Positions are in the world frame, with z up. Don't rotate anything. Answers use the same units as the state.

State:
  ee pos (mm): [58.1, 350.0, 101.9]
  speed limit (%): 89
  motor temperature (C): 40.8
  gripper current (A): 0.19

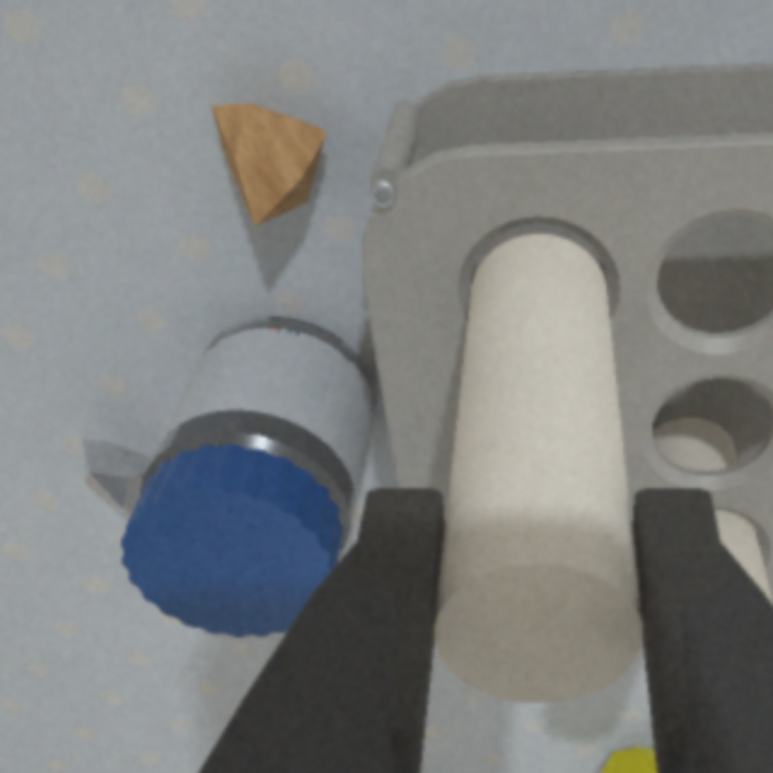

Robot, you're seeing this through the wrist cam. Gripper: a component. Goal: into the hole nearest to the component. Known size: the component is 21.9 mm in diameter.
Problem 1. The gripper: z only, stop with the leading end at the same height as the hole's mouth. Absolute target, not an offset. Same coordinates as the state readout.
[58.1, 350.0, 101.7]
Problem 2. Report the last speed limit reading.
89%
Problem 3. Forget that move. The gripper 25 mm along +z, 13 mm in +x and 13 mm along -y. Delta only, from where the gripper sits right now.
[13.0, -13.0, 25.0]
